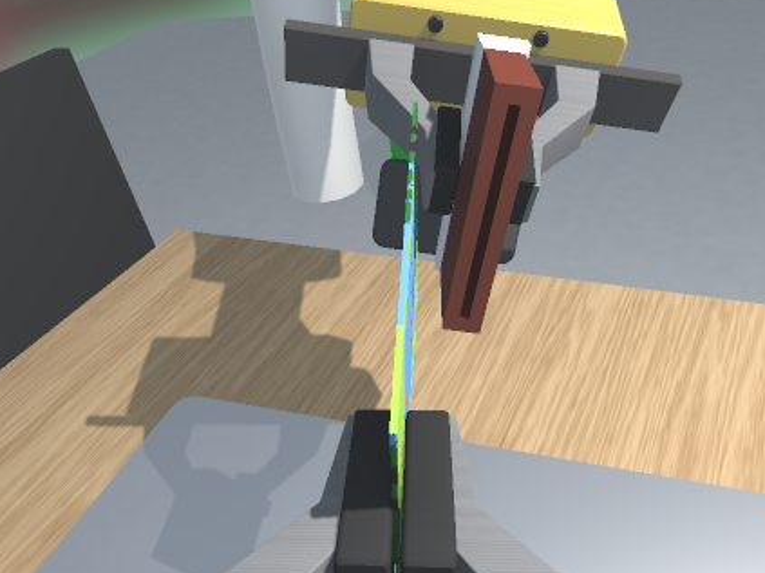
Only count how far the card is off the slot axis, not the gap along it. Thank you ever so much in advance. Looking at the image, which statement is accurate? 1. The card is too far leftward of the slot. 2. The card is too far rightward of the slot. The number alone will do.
1
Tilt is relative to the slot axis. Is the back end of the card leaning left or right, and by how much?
Left, 2°
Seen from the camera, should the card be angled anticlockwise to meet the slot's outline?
No
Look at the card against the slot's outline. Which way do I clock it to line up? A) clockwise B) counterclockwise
A
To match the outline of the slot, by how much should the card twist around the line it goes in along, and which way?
Clockwise, 8°.
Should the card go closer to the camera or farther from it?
Farther
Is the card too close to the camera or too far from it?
Too close
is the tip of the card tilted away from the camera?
no
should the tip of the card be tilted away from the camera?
yes
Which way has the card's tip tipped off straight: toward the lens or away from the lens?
Toward the lens, by 9°.
